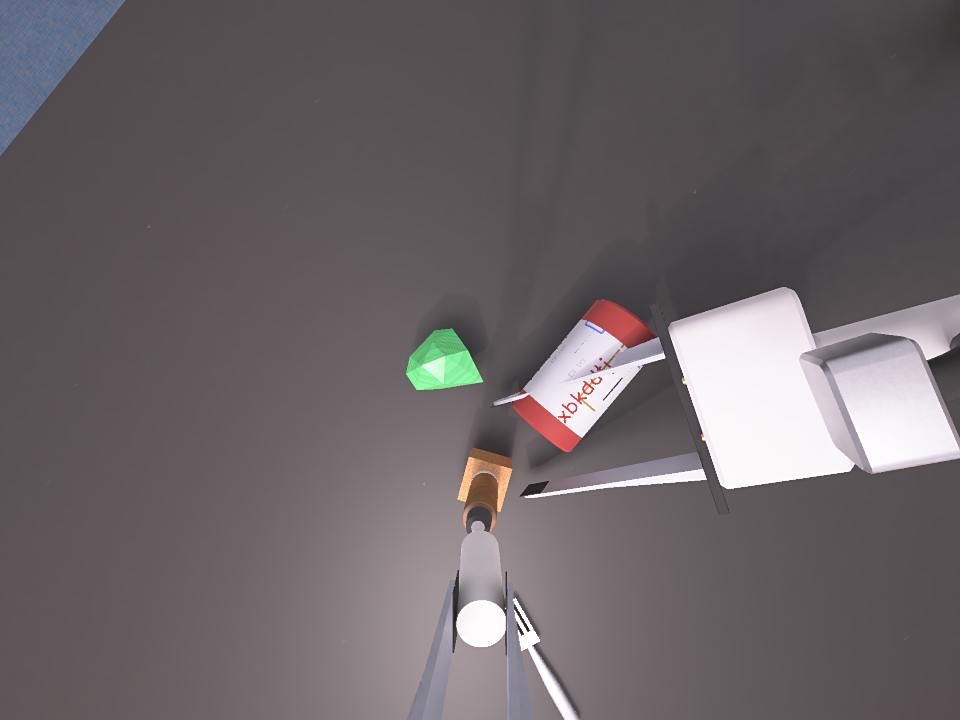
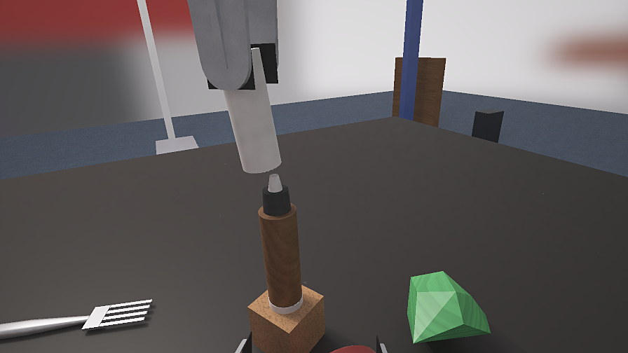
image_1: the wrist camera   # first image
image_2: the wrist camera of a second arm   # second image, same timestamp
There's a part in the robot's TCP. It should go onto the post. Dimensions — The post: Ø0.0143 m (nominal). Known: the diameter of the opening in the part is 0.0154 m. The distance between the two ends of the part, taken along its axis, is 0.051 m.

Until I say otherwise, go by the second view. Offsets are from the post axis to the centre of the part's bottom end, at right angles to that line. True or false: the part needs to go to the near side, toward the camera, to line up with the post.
True
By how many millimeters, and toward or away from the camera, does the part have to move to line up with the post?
1 mm toward the camera.
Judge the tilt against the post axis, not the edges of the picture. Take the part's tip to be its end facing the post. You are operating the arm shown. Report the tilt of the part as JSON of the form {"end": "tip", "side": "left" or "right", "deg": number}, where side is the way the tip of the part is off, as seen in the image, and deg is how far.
{"end": "tip", "side": "right", "deg": 6}
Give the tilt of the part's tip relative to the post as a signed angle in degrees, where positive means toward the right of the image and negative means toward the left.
+6°
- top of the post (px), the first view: [477, 533]
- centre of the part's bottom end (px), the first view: [479, 548]
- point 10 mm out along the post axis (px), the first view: [475, 542]
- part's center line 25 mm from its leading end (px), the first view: [480, 579]
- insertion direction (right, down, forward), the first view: [0.05, -0.02, 1.00]
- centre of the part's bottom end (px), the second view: [262, 165]
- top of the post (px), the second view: [274, 175]
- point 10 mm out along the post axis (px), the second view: [272, 155]
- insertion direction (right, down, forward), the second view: [0.04, 0.92, 0.39]
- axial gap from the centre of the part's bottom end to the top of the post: 5 mm
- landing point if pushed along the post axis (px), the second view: [263, 175]
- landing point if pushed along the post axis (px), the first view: [480, 543]
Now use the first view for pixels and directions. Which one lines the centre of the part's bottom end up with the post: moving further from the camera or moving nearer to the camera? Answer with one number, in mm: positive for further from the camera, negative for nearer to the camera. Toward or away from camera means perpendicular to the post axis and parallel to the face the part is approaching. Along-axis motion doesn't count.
-4
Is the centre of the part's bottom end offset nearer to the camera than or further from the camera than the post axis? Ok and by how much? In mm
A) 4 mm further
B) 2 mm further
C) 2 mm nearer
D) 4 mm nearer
A
